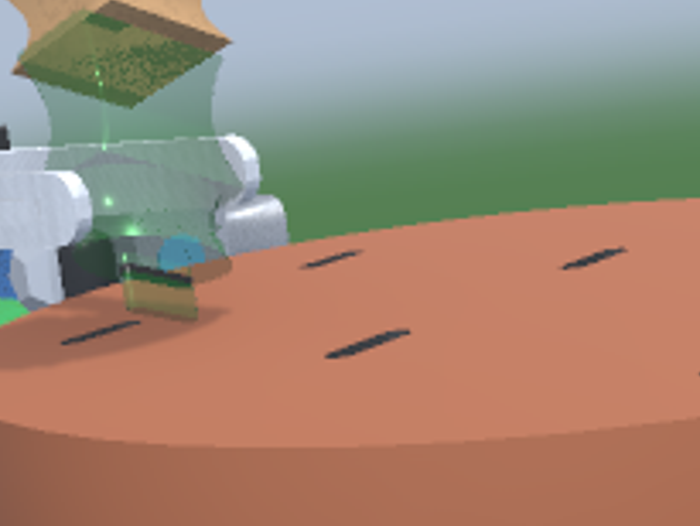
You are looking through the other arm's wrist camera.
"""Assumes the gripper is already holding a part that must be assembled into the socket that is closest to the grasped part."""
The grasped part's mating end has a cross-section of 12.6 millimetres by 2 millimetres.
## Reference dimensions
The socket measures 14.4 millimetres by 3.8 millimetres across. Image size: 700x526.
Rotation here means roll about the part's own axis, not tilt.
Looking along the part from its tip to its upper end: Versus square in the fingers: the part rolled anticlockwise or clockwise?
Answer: clockwise
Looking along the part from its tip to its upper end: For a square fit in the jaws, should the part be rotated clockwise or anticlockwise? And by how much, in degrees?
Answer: anticlockwise, 13°
